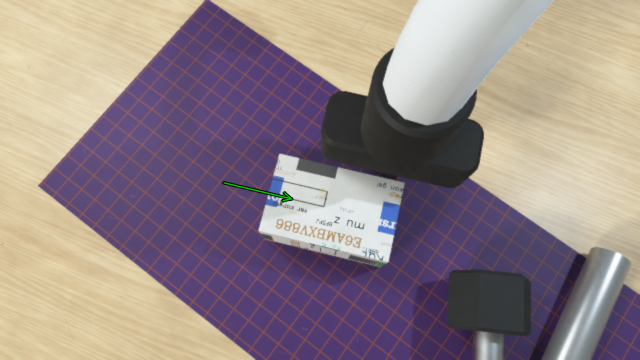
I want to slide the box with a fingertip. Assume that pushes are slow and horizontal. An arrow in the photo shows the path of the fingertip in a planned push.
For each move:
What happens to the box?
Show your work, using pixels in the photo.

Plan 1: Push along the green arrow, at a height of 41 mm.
Center of mass: [331, 212]
Path: [223, 182] to [291, 198]
The line of the push goes through the center of mass.
That leaves almost no lever to turn it.
Answer: It slides along with almost no turn.
